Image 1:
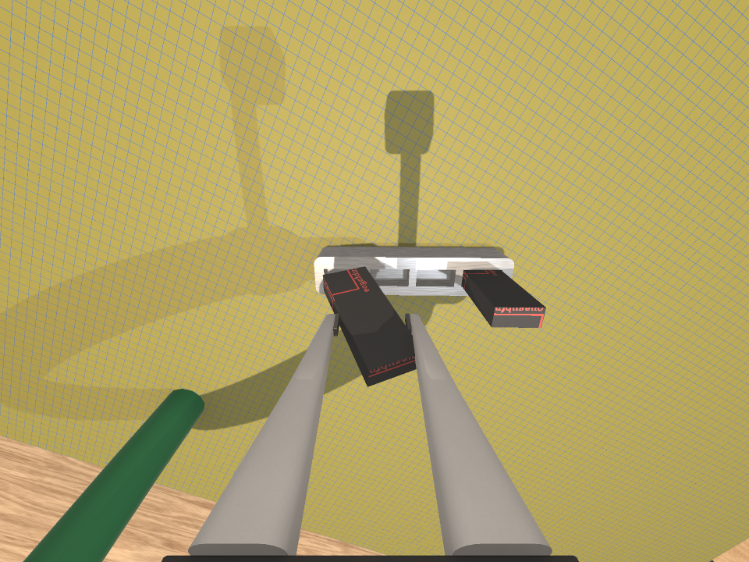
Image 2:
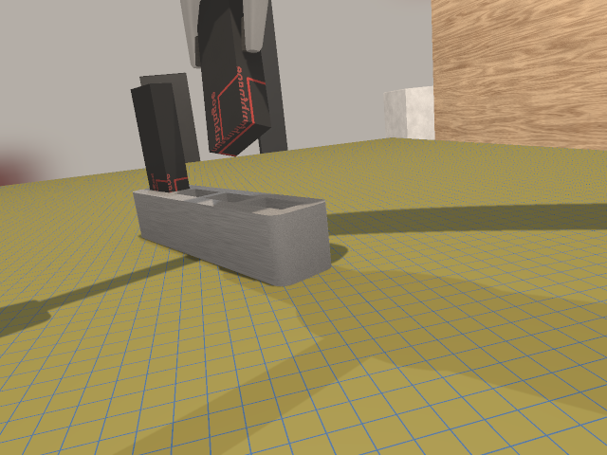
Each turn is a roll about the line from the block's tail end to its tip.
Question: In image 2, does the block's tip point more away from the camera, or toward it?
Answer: toward
